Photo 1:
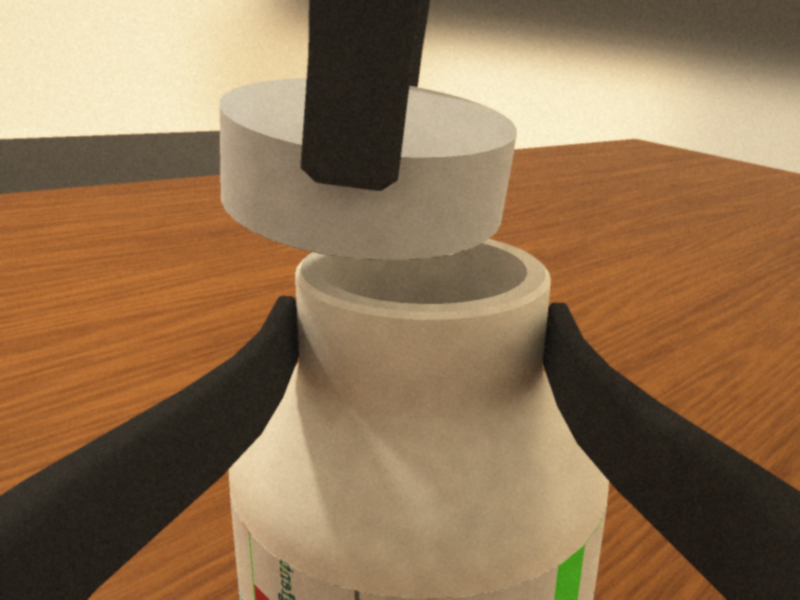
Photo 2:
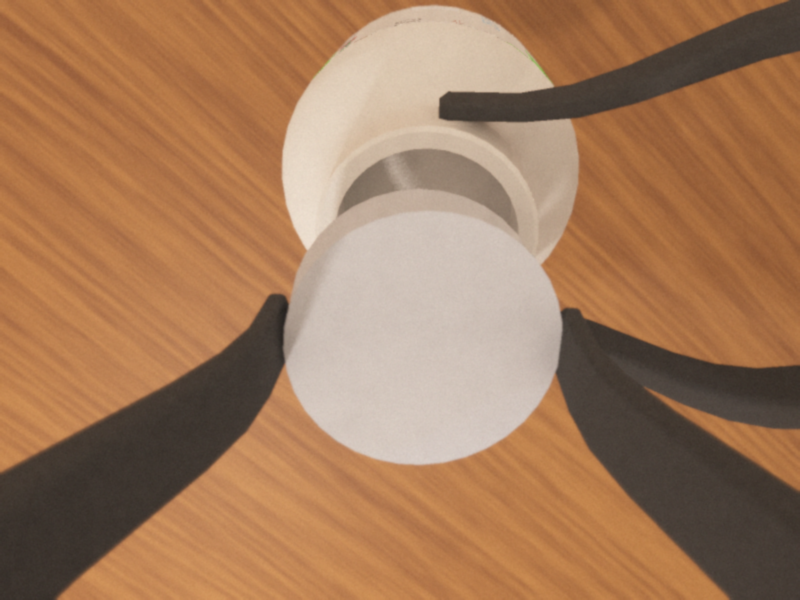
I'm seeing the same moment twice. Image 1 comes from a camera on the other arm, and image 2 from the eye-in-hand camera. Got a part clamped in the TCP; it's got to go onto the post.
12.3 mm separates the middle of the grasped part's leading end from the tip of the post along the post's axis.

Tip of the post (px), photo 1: x=422, y=265
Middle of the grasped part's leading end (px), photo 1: x=363, y=200
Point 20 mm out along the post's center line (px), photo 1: x=425, y=163
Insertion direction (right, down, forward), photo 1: [-0.01, 0.93, 0.37]
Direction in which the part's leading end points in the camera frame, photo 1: [-0.10, 0.88, 0.47]
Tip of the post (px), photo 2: x=425, y=239
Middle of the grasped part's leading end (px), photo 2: x=416, y=311
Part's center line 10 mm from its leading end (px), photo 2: x=420, y=331
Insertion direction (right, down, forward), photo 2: [0.05, -0.46, 0.89]
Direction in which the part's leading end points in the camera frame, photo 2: [-0.06, -0.37, 0.93]
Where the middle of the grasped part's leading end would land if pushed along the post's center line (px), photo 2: x=418, y=286
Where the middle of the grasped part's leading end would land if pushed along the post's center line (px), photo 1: x=363, y=261

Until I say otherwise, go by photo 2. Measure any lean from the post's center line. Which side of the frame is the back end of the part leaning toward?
Right

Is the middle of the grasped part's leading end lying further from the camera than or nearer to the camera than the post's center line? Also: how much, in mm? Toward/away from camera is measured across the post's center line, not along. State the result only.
Further, 11.7 mm

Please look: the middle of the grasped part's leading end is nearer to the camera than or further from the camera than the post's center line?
Further

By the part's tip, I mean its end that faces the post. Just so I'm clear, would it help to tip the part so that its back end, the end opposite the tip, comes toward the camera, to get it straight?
No

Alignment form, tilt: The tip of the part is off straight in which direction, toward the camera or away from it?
The tip is off straight by 5.7° away from the camera.

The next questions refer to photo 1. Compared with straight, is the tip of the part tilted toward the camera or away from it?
The tip is tilted 6.7° away from the camera.

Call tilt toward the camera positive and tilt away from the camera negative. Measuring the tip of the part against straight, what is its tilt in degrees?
-6.7°
